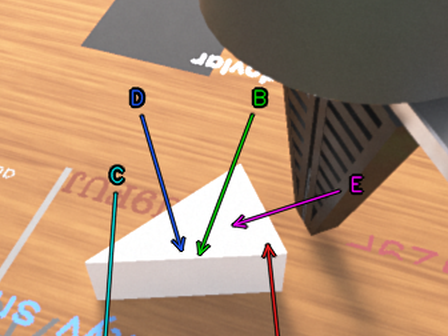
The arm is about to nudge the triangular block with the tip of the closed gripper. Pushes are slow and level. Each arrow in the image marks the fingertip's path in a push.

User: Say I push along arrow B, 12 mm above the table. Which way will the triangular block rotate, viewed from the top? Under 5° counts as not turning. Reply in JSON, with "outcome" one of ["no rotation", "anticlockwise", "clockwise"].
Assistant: {"outcome": "clockwise"}
